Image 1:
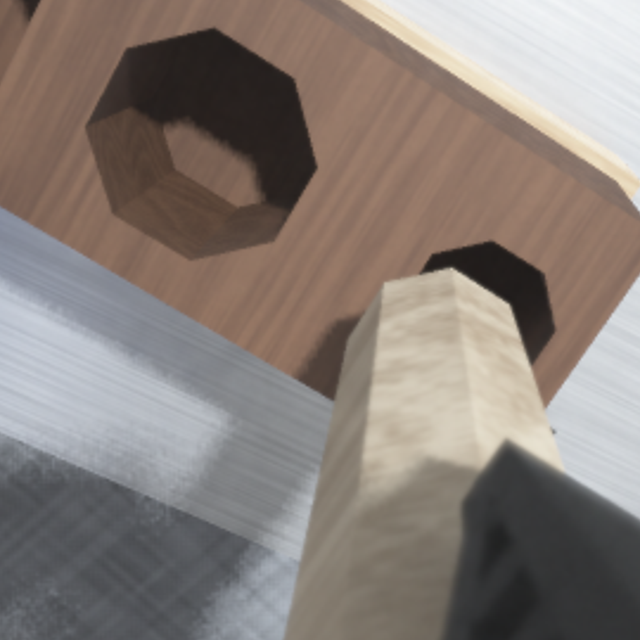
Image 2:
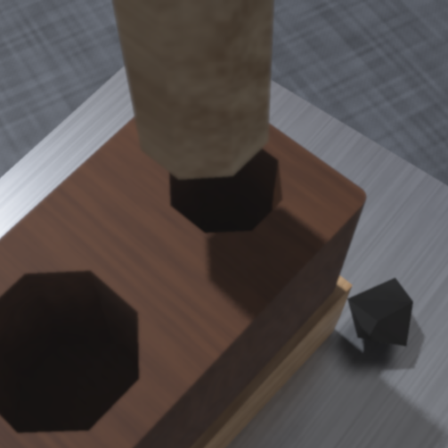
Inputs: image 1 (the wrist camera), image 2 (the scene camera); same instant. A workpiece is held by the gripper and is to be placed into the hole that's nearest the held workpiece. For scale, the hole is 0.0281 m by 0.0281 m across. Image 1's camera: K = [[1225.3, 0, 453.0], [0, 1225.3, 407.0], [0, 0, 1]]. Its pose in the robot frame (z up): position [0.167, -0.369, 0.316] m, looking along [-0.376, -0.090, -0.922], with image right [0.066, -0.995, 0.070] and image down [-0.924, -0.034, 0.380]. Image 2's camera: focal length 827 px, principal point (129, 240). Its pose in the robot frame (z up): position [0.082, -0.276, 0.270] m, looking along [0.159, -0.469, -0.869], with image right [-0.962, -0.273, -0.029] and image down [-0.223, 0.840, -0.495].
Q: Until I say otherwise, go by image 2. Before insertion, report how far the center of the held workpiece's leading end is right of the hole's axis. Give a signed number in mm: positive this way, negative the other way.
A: -5
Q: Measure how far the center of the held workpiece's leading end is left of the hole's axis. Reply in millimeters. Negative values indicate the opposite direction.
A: 5
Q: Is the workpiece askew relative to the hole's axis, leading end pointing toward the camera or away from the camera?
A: Toward
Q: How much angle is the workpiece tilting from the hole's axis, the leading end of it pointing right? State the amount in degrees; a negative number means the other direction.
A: 2
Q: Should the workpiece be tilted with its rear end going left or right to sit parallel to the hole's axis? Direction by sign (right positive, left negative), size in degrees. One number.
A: 2
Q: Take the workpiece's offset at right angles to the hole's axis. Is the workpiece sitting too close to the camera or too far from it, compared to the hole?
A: Too close
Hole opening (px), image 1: (478, 317)
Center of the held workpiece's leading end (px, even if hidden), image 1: (435, 352)
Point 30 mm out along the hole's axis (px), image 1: (481, 366)
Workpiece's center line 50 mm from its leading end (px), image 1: (441, 455)
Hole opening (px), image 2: (224, 182)
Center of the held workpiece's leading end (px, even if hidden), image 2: (203, 128)
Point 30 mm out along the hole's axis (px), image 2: (227, 114)
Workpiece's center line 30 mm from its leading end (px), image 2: (195, 30)
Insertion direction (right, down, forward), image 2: [0.09, 0.44, 0.89]
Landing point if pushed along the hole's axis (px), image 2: (204, 206)
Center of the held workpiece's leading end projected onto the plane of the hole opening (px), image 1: (438, 297)
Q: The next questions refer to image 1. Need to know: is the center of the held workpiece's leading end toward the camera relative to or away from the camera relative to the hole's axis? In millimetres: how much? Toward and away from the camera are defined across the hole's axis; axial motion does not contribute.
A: Toward, 4 mm
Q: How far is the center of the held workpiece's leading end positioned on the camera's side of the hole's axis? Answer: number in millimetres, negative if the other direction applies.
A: 4
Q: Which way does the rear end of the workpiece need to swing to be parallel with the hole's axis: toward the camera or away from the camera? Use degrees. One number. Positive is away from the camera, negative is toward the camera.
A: 2
